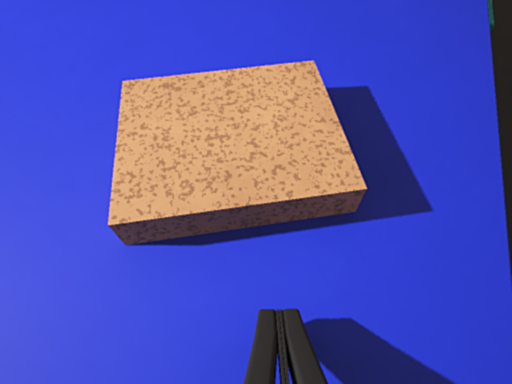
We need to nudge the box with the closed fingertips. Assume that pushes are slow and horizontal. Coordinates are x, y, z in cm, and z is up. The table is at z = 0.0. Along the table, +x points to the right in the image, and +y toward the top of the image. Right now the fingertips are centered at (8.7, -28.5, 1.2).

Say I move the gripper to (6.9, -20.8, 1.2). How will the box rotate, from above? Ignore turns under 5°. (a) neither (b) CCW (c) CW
a

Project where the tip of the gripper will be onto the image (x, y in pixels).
(245, 189)

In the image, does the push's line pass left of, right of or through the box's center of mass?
Through it
